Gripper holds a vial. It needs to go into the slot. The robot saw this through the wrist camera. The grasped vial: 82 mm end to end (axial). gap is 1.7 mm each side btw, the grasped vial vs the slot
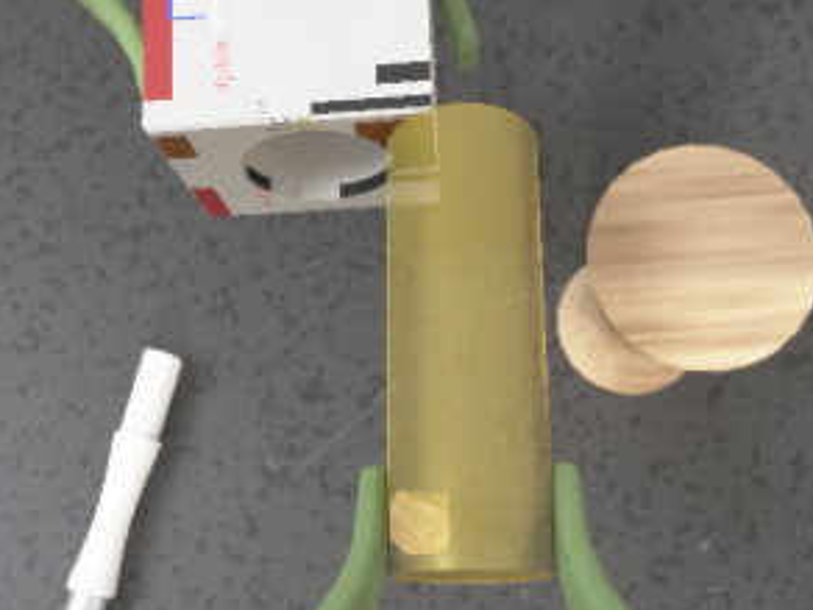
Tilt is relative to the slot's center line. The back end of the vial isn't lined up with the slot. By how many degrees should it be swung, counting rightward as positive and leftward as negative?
+2°
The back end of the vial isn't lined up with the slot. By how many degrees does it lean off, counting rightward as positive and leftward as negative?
-2°
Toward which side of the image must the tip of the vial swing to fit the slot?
Left
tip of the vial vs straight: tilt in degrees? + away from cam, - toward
+6°
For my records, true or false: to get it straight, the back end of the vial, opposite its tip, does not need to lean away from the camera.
False
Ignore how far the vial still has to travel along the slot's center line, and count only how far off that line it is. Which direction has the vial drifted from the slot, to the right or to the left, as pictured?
It has drifted to the right.
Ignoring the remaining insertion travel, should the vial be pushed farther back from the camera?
Yes.
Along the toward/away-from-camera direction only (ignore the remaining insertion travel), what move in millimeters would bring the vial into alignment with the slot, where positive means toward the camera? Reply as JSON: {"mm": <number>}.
{"mm": -11.7}
